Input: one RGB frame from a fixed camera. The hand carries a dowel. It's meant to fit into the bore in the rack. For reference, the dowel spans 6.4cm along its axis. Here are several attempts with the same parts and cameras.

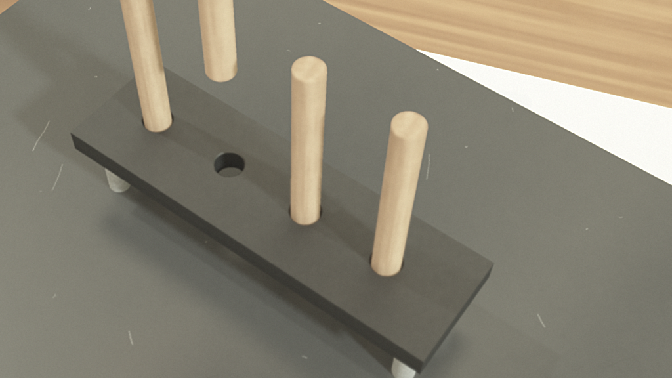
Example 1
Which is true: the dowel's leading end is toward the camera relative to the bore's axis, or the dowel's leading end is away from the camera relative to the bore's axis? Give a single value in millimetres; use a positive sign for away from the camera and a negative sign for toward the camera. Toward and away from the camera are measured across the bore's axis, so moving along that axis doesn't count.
0
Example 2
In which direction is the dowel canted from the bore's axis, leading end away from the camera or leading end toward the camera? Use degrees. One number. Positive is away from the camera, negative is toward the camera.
0
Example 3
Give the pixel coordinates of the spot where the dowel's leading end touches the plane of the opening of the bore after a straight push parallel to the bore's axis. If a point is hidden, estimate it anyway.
(229,163)
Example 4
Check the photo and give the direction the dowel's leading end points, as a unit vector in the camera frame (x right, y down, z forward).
[-0.04, 0.58, 0.81]

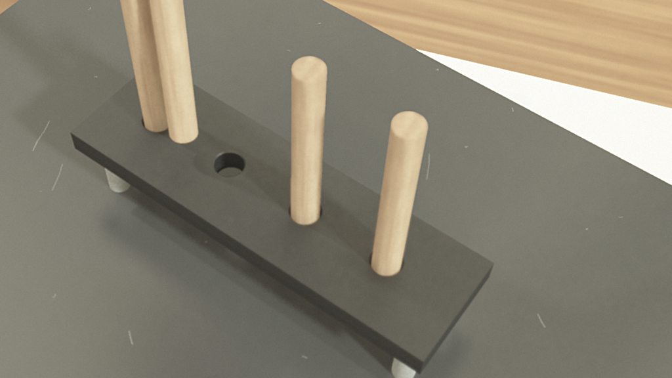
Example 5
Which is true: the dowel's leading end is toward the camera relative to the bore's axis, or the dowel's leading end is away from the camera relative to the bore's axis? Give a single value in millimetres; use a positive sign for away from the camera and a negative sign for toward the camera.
5
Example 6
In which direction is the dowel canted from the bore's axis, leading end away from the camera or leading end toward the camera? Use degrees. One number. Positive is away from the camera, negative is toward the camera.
-6
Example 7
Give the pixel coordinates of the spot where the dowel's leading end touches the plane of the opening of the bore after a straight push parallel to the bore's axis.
(186,150)
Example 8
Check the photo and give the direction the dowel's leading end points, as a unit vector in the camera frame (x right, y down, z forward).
[-0.03, 0.67, 0.75]

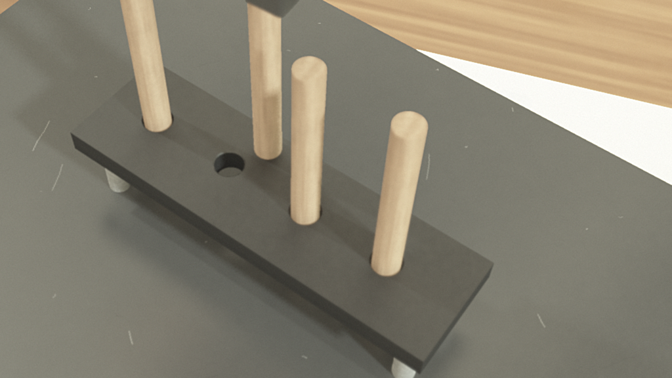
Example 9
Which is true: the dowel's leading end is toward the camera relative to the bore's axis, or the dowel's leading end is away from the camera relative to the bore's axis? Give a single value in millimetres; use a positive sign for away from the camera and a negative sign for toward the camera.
4
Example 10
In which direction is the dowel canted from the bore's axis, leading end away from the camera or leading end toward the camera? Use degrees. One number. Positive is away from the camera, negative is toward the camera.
0
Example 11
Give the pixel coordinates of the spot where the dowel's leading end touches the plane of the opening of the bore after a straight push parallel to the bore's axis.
(268,148)
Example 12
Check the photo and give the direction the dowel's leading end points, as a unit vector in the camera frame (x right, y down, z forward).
[-0.04, 0.58, 0.81]

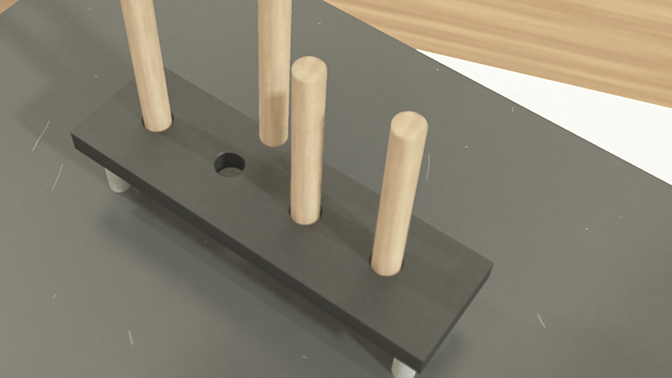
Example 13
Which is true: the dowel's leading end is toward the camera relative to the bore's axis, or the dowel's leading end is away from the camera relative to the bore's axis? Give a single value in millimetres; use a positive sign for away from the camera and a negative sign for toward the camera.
3
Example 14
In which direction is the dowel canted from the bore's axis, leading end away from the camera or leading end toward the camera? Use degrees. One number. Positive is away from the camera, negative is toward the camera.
1
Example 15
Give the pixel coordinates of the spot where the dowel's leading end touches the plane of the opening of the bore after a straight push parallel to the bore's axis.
(273,150)
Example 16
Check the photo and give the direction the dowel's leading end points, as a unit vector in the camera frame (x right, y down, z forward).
[-0.06, 0.57, 0.82]

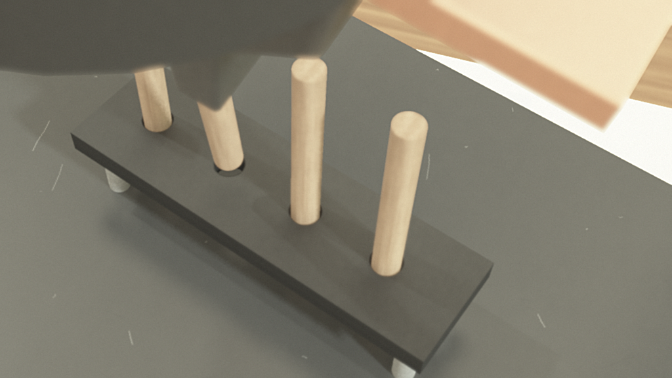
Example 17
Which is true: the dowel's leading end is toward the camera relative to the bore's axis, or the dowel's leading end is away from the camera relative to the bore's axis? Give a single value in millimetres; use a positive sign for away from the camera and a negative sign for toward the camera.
-6
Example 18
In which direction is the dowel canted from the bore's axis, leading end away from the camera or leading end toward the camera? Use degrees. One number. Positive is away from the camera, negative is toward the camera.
16
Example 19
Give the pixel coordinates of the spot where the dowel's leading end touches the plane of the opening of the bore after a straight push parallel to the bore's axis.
(230,185)
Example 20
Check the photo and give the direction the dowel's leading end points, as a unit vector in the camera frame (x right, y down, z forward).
[-0.02, 0.33, 0.94]

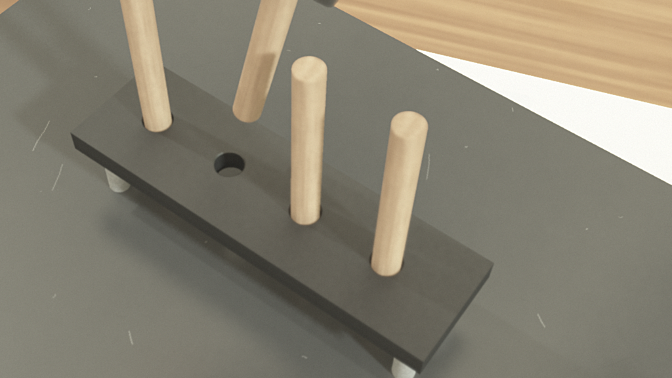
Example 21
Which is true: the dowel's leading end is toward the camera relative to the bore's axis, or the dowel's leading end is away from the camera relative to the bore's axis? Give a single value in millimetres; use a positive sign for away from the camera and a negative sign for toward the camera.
4
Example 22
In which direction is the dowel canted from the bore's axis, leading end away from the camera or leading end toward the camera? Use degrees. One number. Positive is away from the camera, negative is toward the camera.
9
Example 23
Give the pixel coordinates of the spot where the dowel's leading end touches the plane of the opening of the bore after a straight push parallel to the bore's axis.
(249,148)
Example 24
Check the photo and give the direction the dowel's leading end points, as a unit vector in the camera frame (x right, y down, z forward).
[-0.23, 0.45, 0.86]

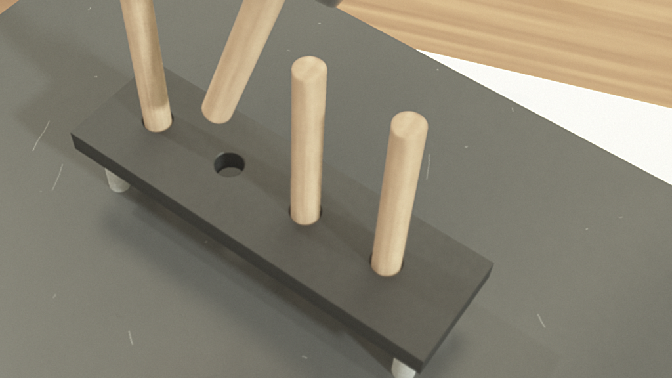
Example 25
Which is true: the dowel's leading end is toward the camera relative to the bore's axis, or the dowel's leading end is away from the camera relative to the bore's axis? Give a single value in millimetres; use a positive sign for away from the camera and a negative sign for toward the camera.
-3
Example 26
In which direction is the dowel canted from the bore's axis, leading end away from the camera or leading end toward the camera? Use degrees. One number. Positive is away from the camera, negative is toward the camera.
12
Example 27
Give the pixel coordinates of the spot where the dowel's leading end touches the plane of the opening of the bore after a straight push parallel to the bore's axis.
(223,176)
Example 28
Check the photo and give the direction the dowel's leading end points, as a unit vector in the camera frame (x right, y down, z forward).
[-0.32, 0.41, 0.85]

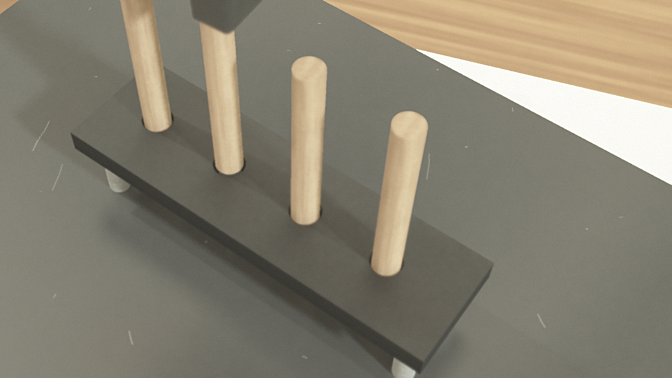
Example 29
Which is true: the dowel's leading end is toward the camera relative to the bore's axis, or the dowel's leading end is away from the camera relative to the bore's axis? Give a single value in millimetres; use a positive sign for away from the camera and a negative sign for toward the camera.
0
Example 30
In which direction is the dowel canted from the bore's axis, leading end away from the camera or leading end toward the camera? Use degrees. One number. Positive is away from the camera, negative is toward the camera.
0
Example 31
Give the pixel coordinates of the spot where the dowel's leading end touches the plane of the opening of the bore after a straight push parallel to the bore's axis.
(229,163)
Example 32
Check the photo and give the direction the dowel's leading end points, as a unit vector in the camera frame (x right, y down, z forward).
[-0.04, 0.58, 0.81]
